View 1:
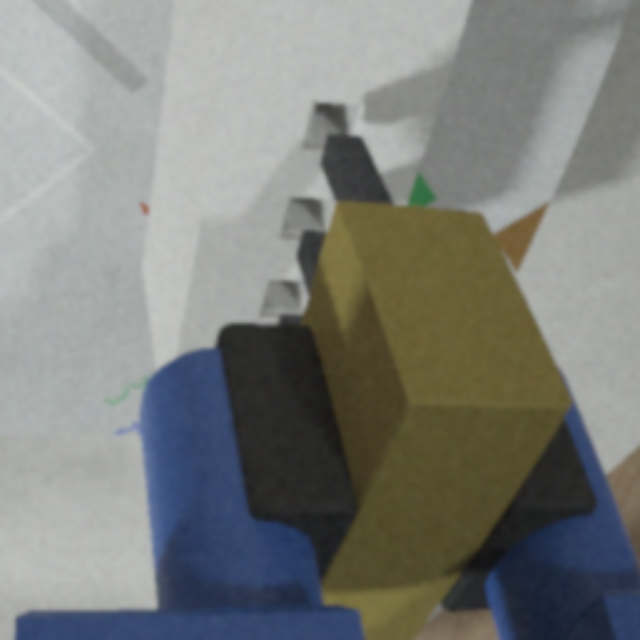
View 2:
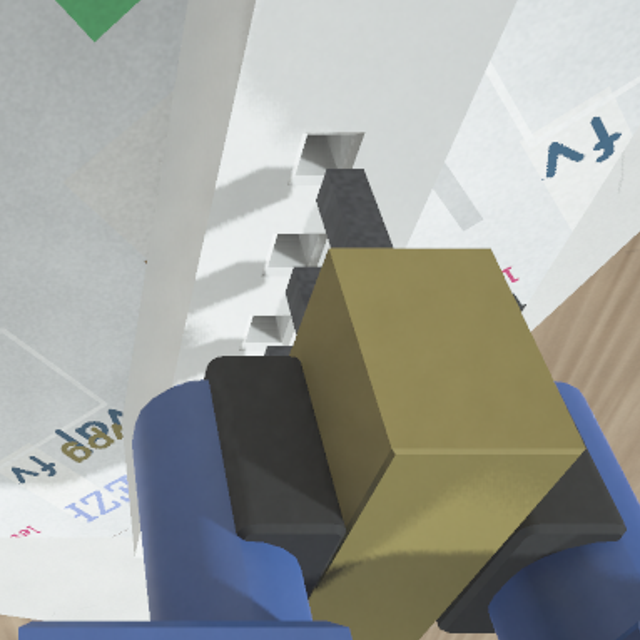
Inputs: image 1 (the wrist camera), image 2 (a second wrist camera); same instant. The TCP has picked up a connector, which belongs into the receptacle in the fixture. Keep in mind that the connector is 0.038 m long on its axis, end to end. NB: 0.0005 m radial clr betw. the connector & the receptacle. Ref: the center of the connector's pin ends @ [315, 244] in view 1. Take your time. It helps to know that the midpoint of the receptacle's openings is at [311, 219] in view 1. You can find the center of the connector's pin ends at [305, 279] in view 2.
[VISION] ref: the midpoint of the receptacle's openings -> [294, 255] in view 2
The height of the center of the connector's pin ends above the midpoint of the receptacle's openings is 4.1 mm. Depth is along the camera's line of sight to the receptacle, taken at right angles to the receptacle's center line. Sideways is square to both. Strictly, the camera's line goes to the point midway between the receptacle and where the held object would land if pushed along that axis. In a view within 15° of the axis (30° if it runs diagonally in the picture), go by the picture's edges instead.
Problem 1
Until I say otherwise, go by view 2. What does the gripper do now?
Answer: It's lined up and straight, so slide it straight in.

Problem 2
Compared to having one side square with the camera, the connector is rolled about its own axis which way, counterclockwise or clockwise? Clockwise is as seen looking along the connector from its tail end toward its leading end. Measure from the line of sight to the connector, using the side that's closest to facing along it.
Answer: clockwise

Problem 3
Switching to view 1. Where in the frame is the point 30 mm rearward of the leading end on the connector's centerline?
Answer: [387, 477]

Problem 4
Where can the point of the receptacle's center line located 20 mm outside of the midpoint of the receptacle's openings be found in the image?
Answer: [355, 356]

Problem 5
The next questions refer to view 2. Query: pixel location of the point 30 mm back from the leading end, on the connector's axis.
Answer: [370, 510]

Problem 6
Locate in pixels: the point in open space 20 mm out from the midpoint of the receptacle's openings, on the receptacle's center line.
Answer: [332, 389]

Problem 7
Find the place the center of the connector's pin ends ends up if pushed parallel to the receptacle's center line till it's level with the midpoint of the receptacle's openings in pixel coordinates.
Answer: [298, 254]

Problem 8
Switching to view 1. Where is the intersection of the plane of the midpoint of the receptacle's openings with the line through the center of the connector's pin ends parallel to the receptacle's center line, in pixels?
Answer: [306, 219]
